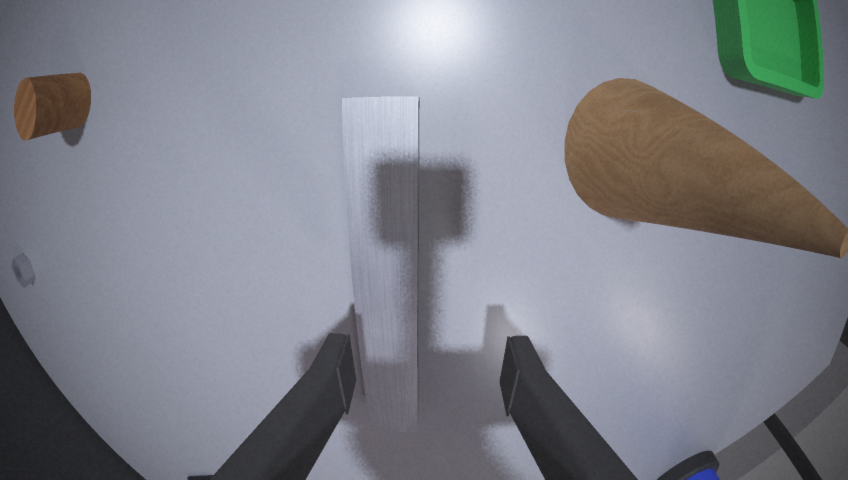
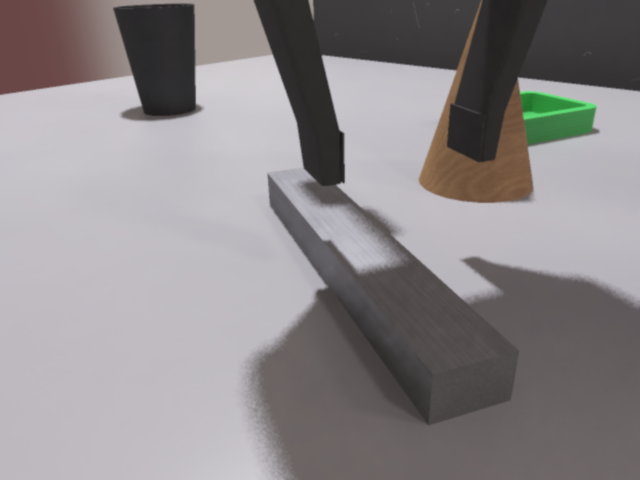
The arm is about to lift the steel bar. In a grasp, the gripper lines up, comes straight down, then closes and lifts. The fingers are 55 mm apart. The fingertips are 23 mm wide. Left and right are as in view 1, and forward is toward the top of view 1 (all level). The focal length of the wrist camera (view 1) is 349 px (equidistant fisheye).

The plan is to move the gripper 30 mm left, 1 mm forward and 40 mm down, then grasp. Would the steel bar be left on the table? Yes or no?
No

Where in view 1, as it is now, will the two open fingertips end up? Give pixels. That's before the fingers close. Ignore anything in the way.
(308, 297) and (423, 300)

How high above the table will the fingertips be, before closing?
5 mm
